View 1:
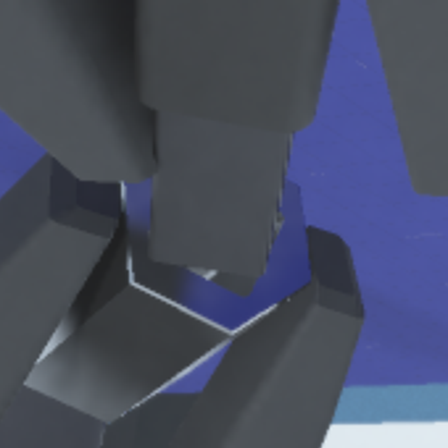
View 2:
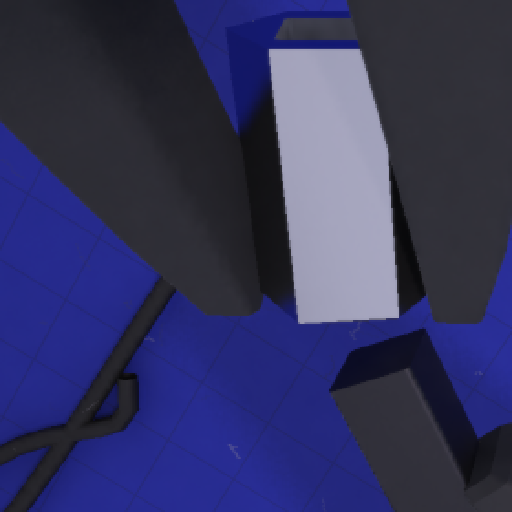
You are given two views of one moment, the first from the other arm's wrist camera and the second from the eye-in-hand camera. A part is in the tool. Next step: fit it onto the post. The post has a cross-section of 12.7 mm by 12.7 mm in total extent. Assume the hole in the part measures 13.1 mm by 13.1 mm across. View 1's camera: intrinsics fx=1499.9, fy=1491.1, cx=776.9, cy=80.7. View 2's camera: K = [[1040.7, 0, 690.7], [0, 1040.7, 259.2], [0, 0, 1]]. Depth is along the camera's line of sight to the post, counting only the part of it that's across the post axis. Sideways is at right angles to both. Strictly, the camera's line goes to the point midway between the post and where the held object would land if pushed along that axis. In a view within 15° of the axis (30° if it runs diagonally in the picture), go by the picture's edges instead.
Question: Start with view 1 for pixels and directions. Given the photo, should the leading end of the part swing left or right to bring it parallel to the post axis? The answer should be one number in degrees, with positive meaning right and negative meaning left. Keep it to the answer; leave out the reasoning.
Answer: -21

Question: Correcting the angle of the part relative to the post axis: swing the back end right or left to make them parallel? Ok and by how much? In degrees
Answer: 21° right

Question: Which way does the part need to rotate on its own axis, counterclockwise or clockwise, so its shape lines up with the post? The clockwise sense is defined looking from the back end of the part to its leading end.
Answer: clockwise

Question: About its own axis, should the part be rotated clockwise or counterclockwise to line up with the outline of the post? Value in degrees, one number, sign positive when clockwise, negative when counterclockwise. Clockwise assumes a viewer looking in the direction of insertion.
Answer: 11

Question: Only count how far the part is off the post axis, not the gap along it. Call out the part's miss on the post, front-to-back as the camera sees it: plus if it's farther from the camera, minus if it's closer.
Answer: +3.8 mm

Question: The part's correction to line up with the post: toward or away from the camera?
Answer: Toward

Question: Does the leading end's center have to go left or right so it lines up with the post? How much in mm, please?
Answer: 0.4 mm left
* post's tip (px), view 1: [218, 220]
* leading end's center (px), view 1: [220, 231]
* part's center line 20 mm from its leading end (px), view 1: [154, 286]
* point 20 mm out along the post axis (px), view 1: [209, 290]
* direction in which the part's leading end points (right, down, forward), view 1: [0.66, -0.42, -0.62]
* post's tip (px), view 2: [378, 359]
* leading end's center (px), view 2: [353, 286]
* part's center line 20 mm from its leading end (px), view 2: [343, 158]
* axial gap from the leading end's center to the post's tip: 10.7 mm
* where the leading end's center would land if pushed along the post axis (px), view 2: [384, 346]
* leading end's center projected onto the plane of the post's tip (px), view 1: [225, 191]

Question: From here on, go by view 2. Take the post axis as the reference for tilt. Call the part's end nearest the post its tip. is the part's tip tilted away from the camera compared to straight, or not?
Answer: yes

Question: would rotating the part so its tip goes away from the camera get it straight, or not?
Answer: no
